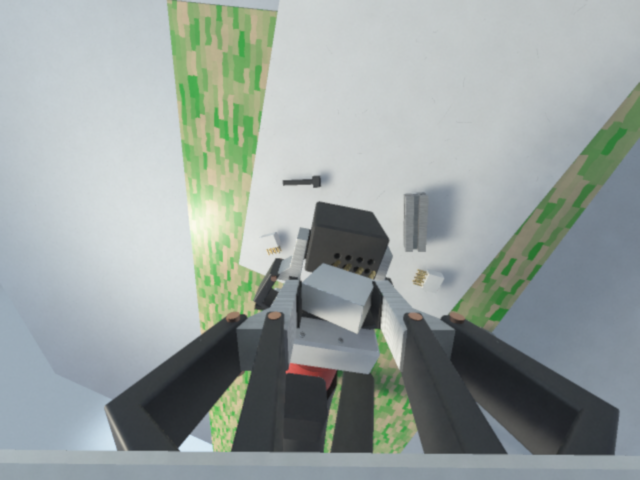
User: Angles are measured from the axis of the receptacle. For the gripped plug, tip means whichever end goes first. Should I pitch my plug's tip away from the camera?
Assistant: No.
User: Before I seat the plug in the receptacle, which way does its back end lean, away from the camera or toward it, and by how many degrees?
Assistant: Toward the camera, by 14 degrees.
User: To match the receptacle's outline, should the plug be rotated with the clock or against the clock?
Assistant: with
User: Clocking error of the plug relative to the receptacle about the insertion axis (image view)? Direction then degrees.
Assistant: CCW 7 deg
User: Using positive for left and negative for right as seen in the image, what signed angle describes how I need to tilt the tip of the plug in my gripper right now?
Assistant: 23°
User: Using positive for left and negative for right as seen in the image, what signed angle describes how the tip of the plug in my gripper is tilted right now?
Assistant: -23°
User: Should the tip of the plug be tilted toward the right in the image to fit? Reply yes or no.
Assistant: no
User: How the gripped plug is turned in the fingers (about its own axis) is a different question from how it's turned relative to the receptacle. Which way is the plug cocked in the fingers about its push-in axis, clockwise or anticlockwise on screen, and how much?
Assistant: clockwise, 6°
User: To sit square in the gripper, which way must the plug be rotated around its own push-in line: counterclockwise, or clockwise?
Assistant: It must be rotated counterclockwise, by 6 degrees.
